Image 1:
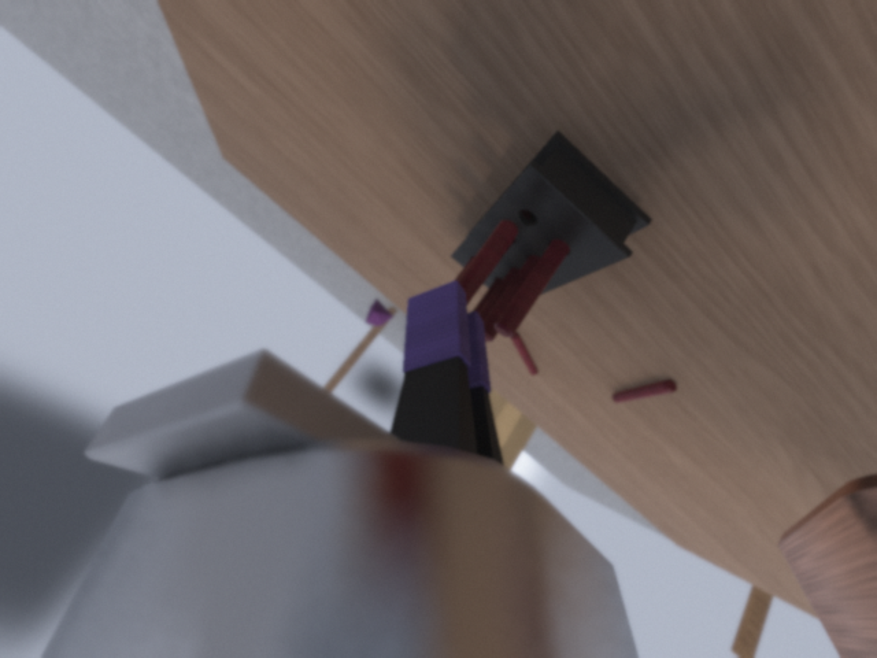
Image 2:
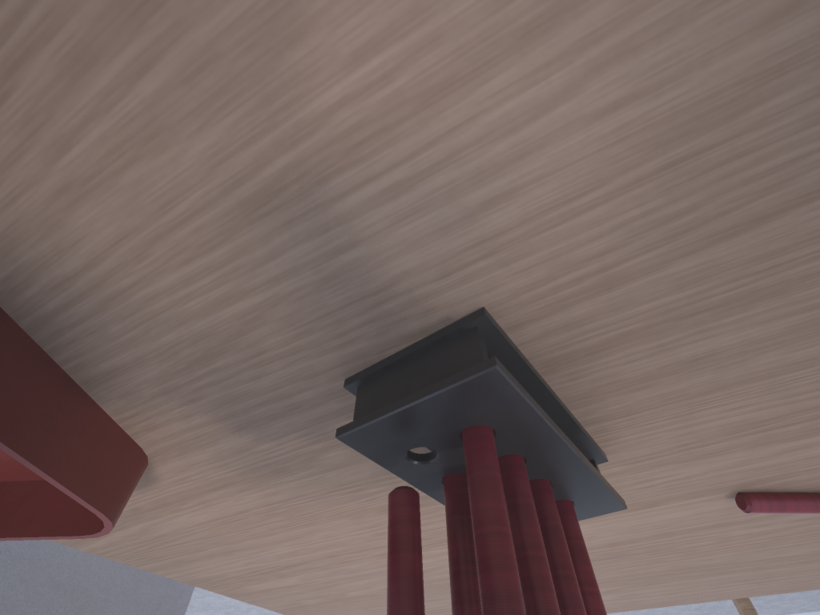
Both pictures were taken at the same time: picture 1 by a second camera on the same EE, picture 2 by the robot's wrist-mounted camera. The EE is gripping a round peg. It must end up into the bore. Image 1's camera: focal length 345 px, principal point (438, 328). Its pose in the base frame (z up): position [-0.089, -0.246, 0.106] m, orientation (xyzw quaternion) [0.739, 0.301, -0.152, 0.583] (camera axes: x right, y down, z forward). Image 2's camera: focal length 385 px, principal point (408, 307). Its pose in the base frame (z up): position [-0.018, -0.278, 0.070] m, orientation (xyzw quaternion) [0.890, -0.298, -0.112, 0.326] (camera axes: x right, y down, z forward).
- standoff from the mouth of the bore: 9.0 mm
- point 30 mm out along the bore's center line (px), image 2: (425, 595)
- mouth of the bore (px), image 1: (527, 218)
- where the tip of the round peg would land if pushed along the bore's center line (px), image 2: (404, 456)
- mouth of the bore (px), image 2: (422, 456)
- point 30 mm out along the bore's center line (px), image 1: (484, 276)
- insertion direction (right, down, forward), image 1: [0.58, -0.77, 0.27]
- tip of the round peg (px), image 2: (403, 490)
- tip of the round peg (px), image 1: (510, 225)
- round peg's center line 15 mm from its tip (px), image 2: (404, 561)
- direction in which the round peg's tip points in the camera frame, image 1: [0.56, -0.79, 0.25]
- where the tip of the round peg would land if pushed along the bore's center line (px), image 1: (523, 208)
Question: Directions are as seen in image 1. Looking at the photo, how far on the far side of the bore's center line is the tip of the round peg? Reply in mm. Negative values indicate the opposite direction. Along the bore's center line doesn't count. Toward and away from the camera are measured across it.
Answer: -3.2
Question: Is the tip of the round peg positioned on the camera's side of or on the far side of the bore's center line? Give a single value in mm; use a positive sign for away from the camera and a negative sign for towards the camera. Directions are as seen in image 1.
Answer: -3.2
